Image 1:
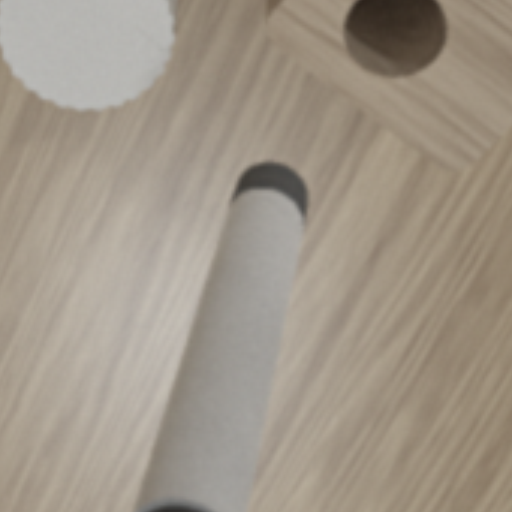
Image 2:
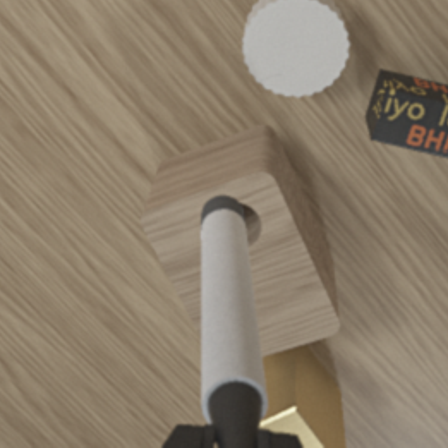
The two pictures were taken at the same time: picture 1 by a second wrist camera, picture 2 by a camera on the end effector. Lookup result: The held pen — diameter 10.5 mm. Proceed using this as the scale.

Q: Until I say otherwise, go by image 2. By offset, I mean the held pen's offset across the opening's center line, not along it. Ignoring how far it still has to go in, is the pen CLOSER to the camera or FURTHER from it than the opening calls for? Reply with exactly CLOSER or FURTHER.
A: CLOSER

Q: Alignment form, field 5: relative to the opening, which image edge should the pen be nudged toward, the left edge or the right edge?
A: Right edge

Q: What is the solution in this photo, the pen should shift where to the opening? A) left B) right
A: B

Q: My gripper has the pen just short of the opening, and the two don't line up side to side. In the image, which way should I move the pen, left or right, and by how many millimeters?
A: Right, 3.5 mm

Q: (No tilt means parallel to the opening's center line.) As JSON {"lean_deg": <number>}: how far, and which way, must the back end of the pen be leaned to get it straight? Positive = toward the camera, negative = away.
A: {"lean_deg": -6}

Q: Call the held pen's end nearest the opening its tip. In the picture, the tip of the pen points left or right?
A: left

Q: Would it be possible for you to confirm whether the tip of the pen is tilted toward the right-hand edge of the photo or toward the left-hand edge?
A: It is tilted toward the left-hand edge.
